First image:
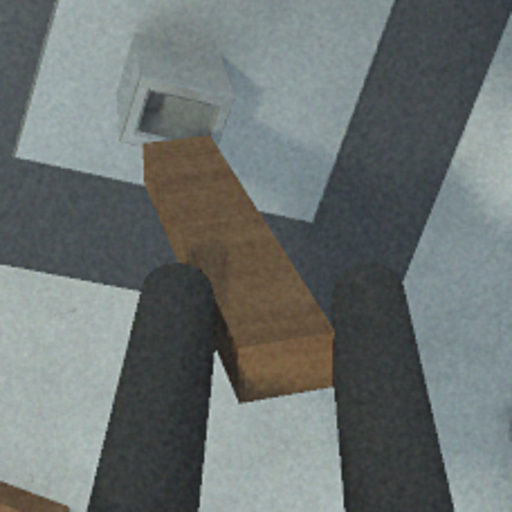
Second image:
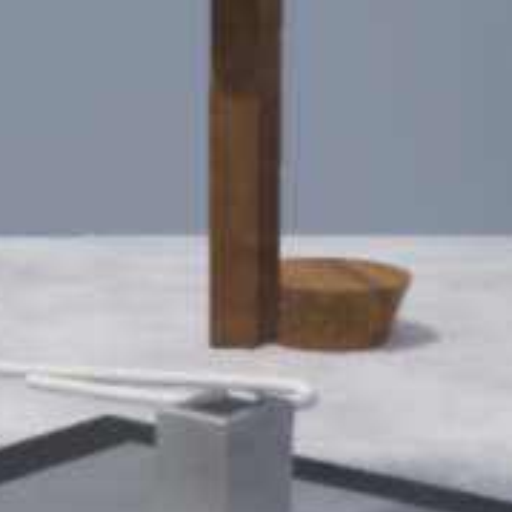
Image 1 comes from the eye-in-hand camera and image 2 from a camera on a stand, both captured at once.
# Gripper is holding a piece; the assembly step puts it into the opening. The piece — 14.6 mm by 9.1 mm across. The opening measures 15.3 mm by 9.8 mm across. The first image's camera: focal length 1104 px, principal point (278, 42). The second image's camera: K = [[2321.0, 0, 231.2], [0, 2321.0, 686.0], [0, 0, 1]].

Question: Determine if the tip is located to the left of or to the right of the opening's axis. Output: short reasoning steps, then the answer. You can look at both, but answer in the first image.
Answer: Tip at (176, 158), opening at (177, 120)
Gap along the axis ≈ 11.5 mm
Pushed straight in, it lands at (172, 135)
Its miss has a component of 6.9 px to the left
Scale that way ≈ 4.51 px/mm
Offset = 6.9 / 4.51 = 1.5 mm
So: Left

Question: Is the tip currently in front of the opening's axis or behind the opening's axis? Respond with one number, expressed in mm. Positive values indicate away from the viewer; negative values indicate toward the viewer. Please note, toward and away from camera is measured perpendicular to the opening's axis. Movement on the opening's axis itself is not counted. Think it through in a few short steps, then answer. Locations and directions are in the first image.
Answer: The first image: tip at (176, 158), opening at (177, 120)
The second image: tip at (244, 345), opening at (226, 402)
Let g be the gap along the axis, d the offset away from the first image's camera, and s the offset to the right in the first image
s ≈ -1.5 mm
In the first image it looks 7.8 mm out along the axis: 0.41 g + 0.91 d + 0.01 s = 7.8
In the second image it looks 10.6 mm out along the axis: 0.97 g - 0.04 d + 0.25 s = 10.6
Solving: g = 11.5 mm, d = 3.4 mm
So: +3.4

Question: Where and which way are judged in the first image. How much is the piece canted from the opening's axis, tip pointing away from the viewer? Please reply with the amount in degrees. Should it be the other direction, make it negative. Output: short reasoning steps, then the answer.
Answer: Tip at (176, 158)
50 mm back along its center line: (233, 265)
If it were straight, that would be at (198, 284)
The difference has a component of 10.3 px toward the viewer
At about 5.03 px/mm, that's 10.3 / 5.03 = 2.0 mm
Its back end leans asin(2.0 / 50) = 2° that way, so its tip points away from the viewer
So: +2

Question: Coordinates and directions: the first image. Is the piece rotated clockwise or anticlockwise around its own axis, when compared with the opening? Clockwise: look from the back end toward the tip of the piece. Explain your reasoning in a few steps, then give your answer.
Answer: Across its tip, its midline runs from (146, 161) to (207, 154)
Matched to the opening, that would run from (147, 152) to (205, 163)
So it's rolled about 18° anticlockwise
So: Anticlockwise

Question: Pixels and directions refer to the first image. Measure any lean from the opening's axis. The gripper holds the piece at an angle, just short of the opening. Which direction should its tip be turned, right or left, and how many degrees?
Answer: Right, 7 degrees

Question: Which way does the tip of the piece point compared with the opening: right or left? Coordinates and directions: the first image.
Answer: Left
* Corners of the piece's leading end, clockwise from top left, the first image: (145, 144), (206, 137), (207, 171), (146, 178)
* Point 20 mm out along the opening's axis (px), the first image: (184, 159)
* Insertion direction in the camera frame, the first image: [-0.16, -0.34, 0.93]
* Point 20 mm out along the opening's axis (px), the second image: (228, 297)
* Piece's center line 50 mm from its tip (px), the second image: (246, 67)
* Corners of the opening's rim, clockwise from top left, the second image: (180, 406), (228, 391), (270, 399), (223, 415)
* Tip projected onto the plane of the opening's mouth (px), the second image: (242, 406)

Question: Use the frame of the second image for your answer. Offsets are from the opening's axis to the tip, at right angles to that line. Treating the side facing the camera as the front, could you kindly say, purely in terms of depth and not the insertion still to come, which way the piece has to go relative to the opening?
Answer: Toward the back

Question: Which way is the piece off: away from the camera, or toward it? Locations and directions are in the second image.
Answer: toward
